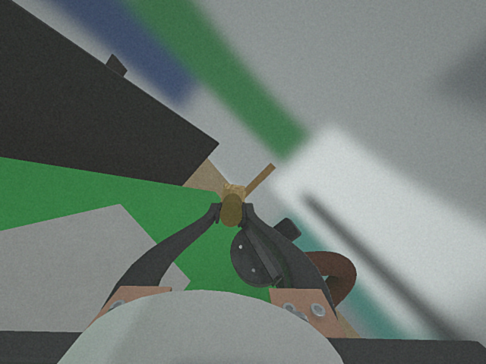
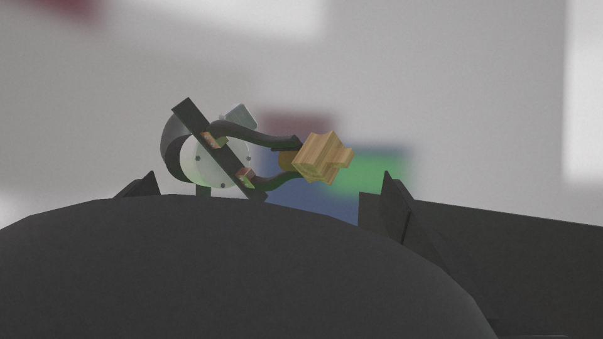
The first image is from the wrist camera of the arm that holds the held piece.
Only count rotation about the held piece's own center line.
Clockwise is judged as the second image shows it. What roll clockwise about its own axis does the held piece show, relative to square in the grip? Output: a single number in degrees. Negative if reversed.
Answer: -8
